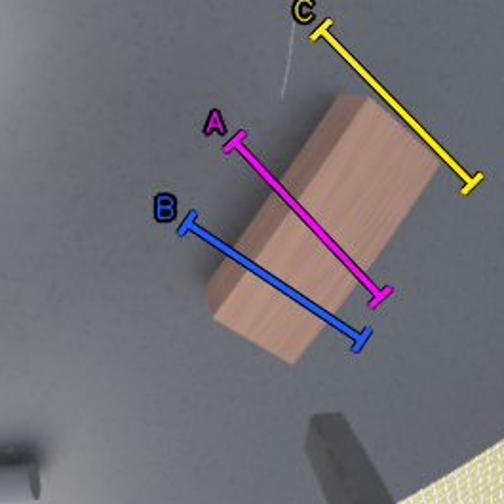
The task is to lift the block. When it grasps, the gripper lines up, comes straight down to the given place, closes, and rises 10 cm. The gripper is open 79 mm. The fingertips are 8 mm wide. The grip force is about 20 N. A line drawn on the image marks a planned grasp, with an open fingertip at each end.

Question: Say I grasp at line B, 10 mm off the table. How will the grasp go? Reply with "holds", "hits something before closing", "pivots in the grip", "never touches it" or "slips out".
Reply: holds
